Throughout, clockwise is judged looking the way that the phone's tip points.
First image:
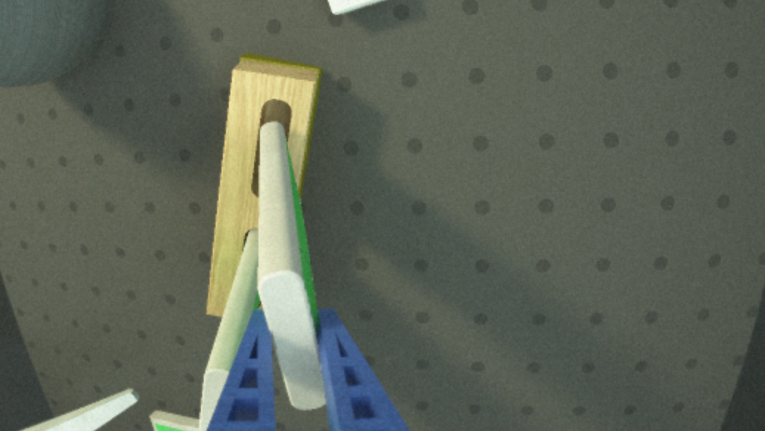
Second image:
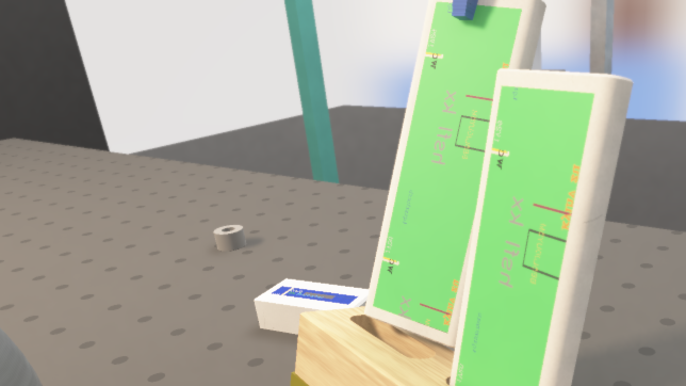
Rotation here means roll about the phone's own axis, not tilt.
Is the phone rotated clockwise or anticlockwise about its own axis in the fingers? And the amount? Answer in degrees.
Anticlockwise, 13.7°

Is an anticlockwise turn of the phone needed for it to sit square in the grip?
No
